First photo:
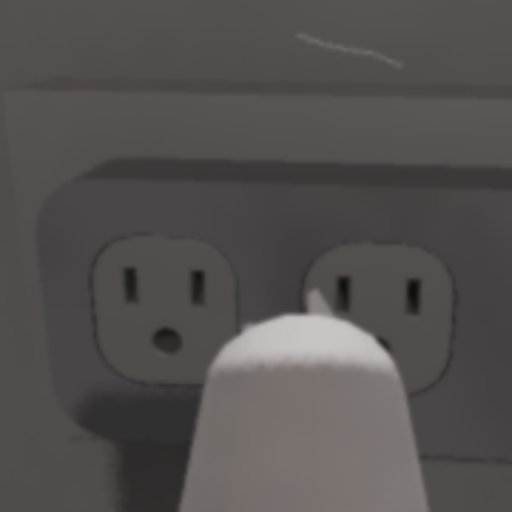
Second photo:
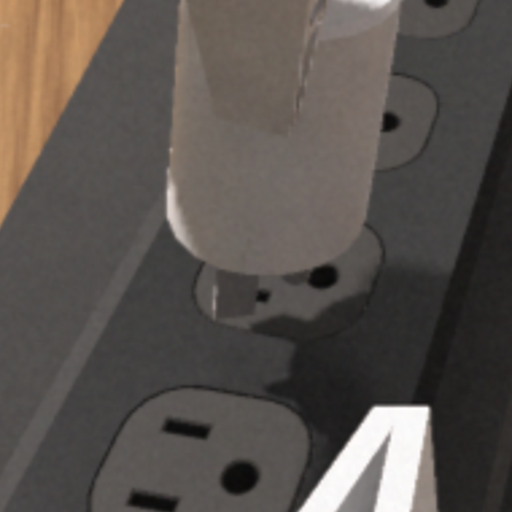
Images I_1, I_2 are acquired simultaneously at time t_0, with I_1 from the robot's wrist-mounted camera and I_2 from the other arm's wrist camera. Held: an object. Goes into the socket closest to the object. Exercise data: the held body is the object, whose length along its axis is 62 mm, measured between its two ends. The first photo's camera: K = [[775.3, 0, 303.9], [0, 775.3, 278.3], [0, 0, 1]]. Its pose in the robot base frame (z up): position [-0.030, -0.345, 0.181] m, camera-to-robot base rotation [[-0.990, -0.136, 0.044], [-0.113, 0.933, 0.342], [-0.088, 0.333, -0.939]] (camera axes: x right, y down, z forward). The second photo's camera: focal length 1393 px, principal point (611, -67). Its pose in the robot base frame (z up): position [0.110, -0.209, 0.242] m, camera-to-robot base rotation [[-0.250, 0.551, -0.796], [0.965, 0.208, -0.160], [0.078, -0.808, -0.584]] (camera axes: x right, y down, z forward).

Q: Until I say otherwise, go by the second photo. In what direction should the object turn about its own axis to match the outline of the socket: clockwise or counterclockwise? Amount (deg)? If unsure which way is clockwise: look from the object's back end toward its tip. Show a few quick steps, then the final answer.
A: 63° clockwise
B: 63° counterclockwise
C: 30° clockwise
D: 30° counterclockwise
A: Across its tip, its midline runs from (207, 288) to (309, 274)
Matched to the socket, that would run from (210, 268) to (307, 294)
So it's rolled about 30° counterclockwise
Answer: C
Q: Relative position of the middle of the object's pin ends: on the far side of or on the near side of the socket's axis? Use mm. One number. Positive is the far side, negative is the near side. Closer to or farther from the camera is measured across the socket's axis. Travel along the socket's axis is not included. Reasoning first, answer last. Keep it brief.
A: The second photo: tip at (258, 281), socket at (290, 269)
The first photo: tip at (304, 343), socket at (376, 322)
Let g be the gap along the axis, d the offset away from the second photo's camera, and s the offset to the right in the second photo
s ≈ -5.3 mm
In the second photo it looks -1.1 mm out along the axis: 0.65 g + 0.76 d + 0.01 s = -1.1
In the first photo it looks -12.4 mm across the axis (right is positive): 0.93 d + 0.36 s = -12.4
Solving: g = 11.6 mm, d = -11.3 mm
Answer: -11.3
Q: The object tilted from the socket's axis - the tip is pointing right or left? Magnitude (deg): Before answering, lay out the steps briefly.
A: Tip at (258, 281)
30 mm back along its center line: (275, 142)
If it were straight, that would be at (244, 149)
The difference has a component of 30.6 px right
At about 6.84 px/mm, that's 30.6 / 6.84 = 4.5 mm
Its back end leans asin(4.5 / 30) = 9° that way, so its tip points left
Answer: Left, 9°
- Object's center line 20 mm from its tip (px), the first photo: (304, 413)
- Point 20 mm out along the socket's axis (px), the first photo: (376, 371)
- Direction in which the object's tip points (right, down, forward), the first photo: [0.00, -0.45, 0.89]
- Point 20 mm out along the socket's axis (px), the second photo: (283, 189)
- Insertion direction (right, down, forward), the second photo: [-0.08, 0.81, 0.58]
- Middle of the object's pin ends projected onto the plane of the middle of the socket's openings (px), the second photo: (263, 325)
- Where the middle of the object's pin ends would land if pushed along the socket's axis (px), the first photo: (309, 317)
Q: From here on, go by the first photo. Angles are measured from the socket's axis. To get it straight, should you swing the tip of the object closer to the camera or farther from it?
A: farther
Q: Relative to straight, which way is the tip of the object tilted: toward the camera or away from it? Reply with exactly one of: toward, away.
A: toward
